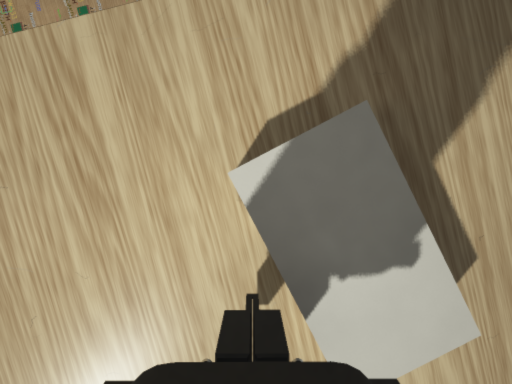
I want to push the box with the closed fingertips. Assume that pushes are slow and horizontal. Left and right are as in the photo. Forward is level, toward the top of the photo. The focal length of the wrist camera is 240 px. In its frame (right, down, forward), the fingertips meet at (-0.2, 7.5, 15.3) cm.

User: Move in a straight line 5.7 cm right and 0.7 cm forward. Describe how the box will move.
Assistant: It slides, and turns counterclockwise by about 25° (seen from above).

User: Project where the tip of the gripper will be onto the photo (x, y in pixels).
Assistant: (341, 298)

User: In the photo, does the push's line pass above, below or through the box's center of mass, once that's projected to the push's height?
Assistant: Below it

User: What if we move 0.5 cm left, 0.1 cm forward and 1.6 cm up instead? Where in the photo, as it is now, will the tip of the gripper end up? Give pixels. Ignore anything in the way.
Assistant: (243, 323)

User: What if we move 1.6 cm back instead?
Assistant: (252, 334)

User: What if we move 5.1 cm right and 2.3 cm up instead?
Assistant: (345, 332)
